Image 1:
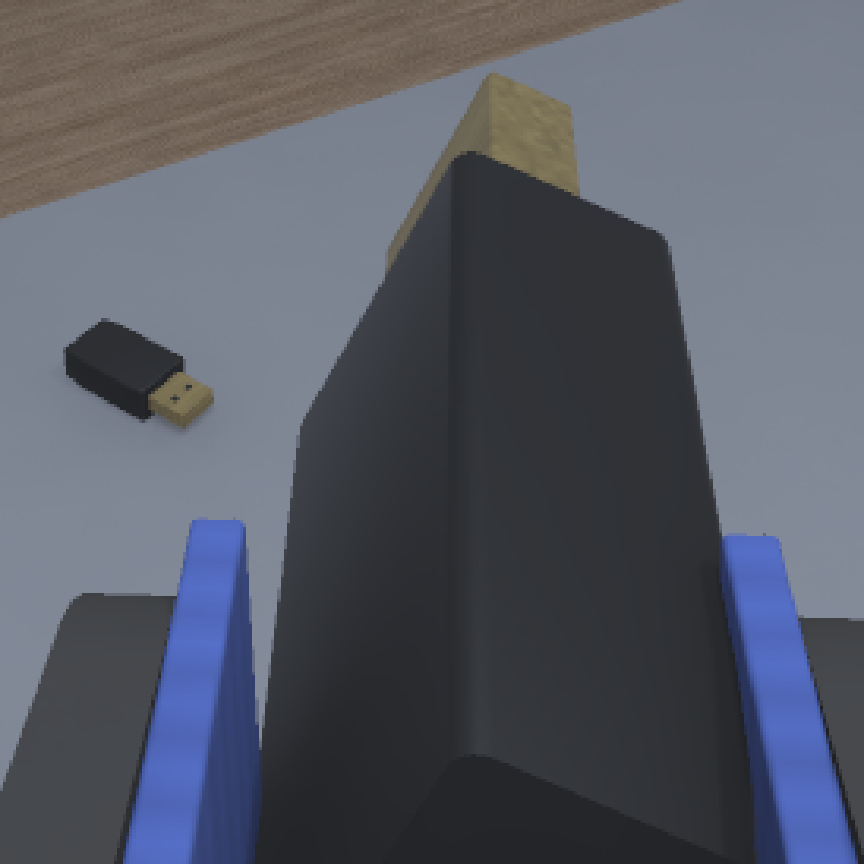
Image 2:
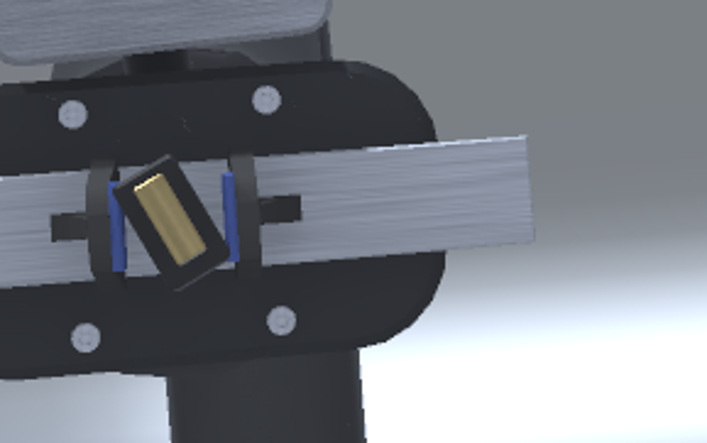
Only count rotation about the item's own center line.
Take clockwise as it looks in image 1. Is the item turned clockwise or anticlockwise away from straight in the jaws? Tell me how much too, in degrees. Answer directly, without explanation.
Clockwise, 27°
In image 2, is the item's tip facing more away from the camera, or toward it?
Toward
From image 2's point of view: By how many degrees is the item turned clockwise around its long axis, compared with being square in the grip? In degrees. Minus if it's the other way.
-27
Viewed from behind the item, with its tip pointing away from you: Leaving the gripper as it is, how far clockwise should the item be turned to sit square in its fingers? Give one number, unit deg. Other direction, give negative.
-27
